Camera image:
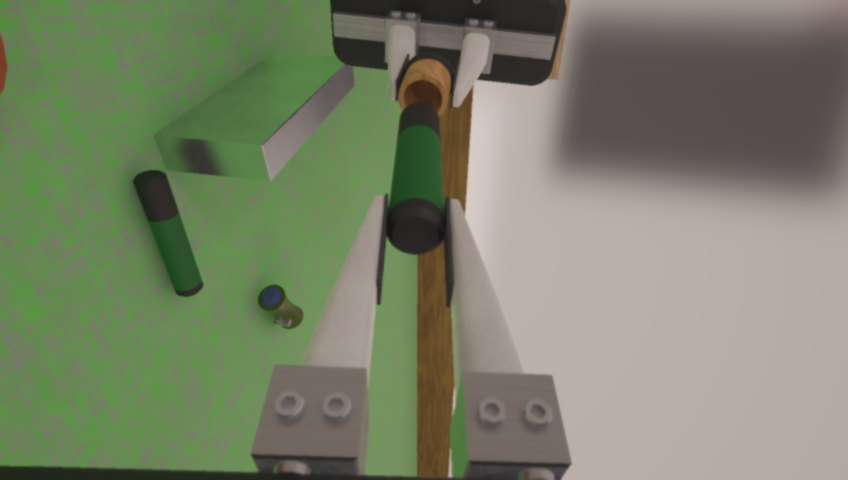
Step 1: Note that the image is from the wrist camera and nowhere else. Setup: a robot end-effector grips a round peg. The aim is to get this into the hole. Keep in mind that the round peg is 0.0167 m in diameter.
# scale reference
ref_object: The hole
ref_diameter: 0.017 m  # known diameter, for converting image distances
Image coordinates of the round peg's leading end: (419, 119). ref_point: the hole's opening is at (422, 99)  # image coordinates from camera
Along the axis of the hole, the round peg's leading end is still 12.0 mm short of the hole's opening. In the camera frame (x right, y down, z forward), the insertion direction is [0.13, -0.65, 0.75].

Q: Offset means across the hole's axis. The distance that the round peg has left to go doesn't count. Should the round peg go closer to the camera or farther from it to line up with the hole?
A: Closer

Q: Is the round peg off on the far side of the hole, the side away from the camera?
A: Yes

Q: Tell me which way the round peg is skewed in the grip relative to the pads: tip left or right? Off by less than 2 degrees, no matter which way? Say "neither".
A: neither

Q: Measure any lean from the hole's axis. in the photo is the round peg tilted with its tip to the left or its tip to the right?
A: left

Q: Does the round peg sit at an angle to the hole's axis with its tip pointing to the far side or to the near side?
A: far side

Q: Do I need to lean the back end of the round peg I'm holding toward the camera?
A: No.

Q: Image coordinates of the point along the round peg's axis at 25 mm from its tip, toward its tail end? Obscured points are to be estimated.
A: (418, 146)

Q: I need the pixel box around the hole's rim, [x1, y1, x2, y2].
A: [403, 80, 442, 117]

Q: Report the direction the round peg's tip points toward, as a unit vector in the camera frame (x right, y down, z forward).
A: [0.01, -0.60, 0.80]

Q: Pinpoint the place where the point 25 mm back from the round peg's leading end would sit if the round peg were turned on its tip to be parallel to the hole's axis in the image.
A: (410, 150)

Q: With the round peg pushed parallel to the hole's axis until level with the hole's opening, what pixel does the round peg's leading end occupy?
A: (423, 107)
